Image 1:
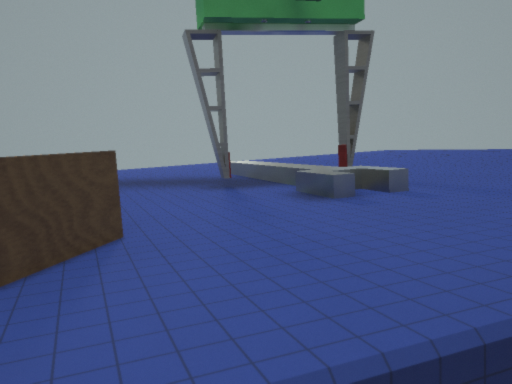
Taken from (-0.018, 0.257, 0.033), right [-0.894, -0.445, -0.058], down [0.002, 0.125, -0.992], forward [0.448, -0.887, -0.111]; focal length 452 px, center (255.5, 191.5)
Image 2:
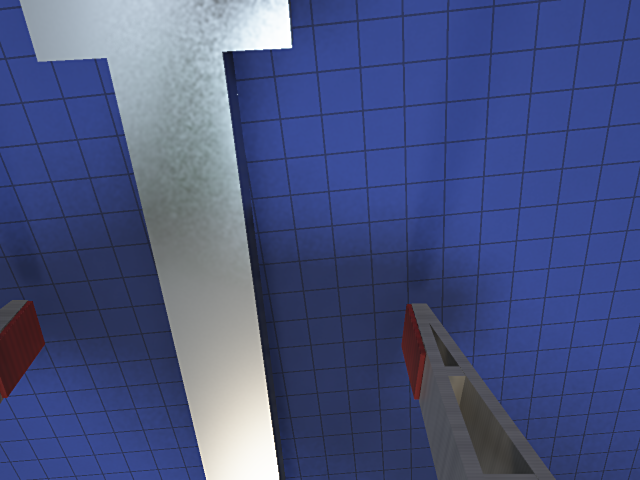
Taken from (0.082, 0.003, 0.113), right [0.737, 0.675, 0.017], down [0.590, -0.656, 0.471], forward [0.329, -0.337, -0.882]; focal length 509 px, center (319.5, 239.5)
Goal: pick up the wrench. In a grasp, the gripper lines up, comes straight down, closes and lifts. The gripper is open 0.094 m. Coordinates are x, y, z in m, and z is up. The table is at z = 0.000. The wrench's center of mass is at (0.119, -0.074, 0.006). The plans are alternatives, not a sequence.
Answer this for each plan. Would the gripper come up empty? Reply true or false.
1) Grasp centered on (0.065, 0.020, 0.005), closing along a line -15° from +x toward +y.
true
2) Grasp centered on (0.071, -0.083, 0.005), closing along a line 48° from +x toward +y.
true
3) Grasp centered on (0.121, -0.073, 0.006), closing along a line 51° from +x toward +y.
false
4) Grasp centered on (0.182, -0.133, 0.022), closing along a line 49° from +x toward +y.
true
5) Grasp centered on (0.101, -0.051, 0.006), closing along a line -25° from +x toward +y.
true
